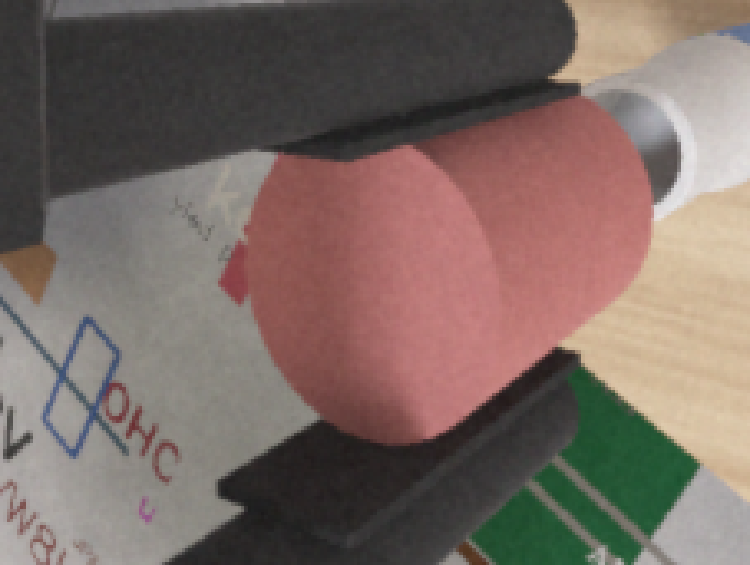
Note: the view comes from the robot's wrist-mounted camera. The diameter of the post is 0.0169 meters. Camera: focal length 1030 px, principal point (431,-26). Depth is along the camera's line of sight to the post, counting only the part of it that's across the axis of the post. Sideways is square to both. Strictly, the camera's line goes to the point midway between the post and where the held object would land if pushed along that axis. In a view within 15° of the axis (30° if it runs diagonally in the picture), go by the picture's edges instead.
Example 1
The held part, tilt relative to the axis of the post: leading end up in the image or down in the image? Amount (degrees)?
up, 0.2°
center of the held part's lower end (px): (541,198)
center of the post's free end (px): (621,150)
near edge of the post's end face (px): (685,120)
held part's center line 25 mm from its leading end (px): (394,269)
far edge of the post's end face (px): (561,178)
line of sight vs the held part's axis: 29.5°
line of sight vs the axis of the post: 24.6°
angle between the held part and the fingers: 1.1°
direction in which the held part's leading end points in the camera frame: [0.53, -0.03, 0.85]
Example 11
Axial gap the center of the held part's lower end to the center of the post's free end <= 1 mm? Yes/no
no
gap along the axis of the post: 20 mm
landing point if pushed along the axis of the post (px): (622,160)
